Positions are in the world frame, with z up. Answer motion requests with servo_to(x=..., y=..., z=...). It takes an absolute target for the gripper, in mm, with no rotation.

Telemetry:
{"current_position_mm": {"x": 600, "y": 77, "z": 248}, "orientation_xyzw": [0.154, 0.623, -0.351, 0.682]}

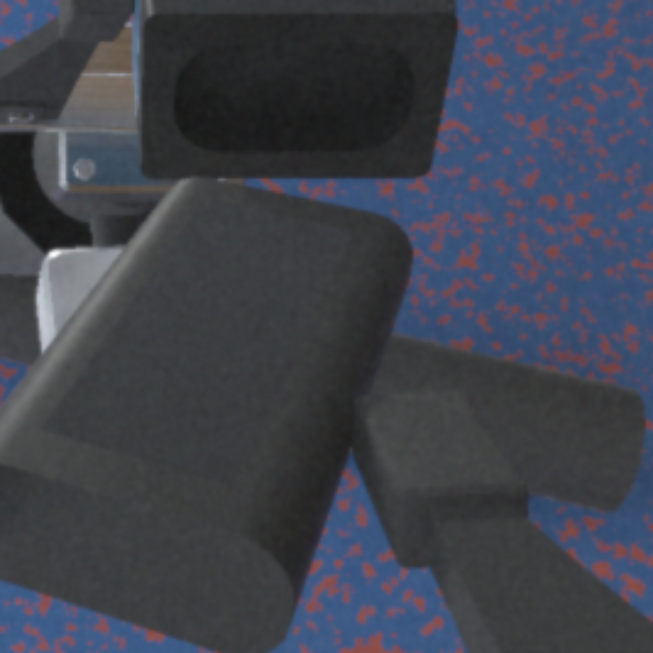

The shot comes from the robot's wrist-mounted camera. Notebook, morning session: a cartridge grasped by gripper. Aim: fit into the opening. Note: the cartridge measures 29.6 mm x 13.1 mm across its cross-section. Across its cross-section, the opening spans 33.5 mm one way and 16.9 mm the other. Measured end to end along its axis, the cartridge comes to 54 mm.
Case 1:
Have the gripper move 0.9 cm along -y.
servo_to(x=600, y=68, z=248)
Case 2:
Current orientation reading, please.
[0.154, 0.623, -0.351, 0.682]
